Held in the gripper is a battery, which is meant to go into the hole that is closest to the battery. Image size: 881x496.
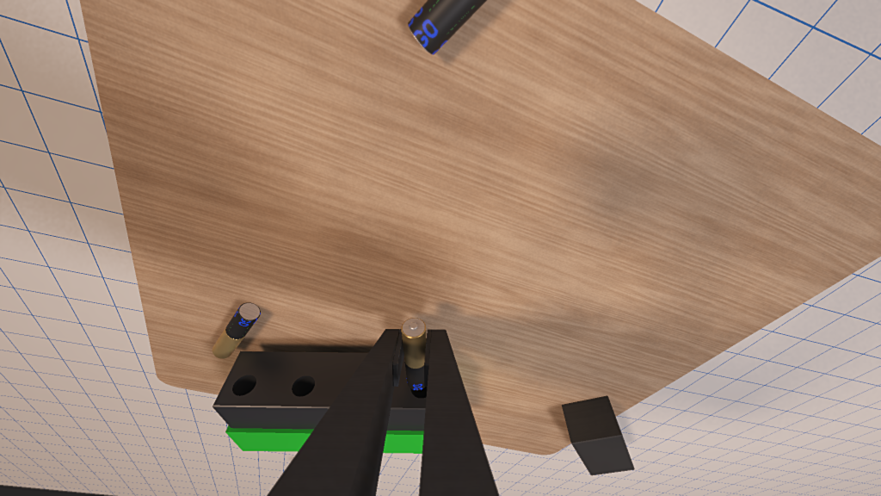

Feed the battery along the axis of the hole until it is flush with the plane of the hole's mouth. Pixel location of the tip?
(417, 382)

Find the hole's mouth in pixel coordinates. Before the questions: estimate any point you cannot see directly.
(421, 387)

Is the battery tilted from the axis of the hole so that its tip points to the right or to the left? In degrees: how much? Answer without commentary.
0 deg

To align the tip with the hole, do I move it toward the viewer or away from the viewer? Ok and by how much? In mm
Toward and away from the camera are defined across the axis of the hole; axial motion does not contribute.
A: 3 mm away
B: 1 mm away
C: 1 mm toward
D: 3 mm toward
D

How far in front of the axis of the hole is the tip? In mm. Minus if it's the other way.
-3

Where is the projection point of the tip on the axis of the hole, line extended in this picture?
(421, 385)

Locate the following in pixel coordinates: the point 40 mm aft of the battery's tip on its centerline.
(414, 332)

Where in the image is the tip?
(417, 380)

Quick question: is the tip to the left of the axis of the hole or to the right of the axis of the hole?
left

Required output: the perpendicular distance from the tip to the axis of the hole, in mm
4 mm
